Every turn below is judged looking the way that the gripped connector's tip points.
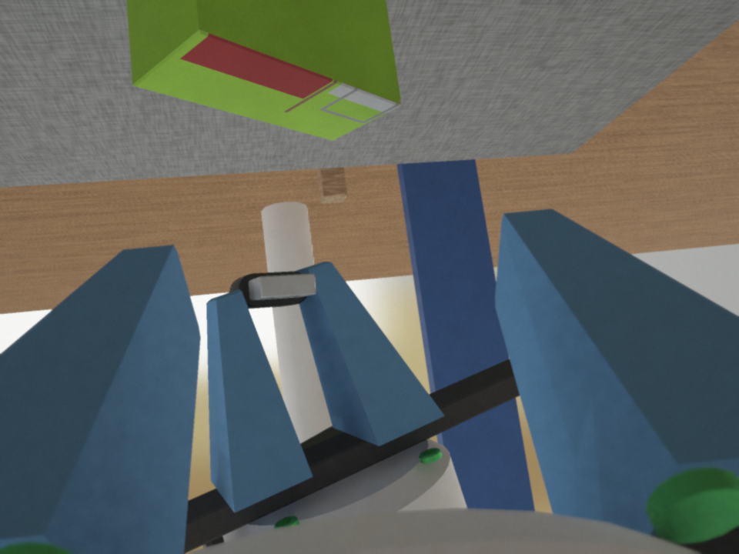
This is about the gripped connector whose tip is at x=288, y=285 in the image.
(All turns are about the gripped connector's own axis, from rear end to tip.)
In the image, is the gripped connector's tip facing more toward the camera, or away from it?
Toward
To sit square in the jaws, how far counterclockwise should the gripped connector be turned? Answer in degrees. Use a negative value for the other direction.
-15
